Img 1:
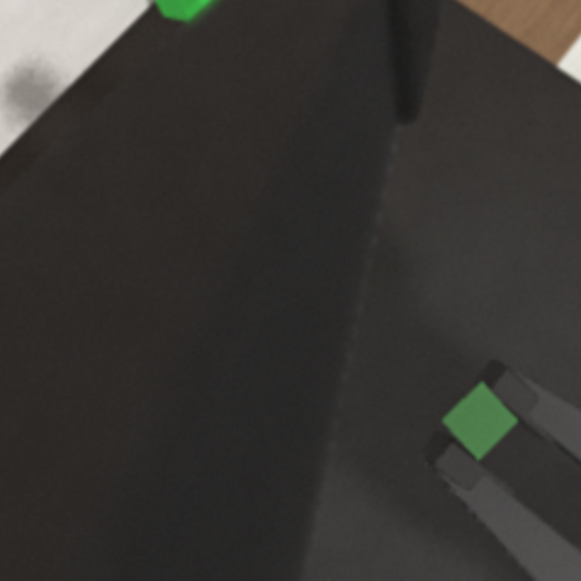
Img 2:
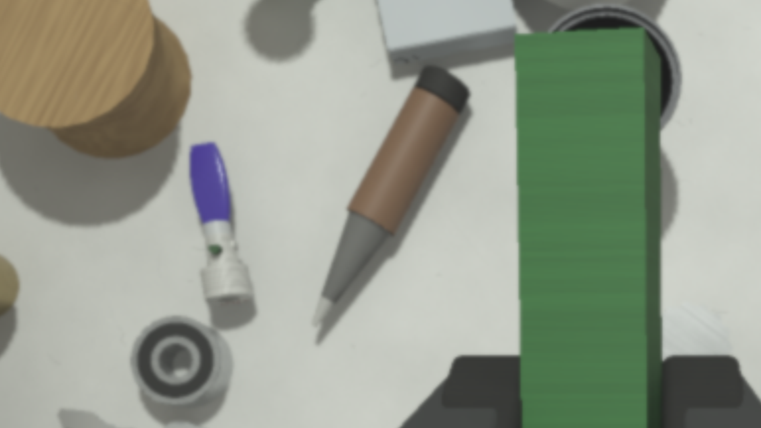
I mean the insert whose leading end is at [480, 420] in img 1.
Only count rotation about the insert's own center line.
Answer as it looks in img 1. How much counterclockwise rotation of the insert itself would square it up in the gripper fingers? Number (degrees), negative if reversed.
8
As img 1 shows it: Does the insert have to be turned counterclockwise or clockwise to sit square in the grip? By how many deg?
8° counterclockwise
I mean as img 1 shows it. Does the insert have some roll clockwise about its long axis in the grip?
Yes
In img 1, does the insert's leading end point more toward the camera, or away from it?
Toward
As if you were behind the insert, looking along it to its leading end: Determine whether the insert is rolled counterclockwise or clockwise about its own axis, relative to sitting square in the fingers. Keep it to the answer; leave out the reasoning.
Counterclockwise
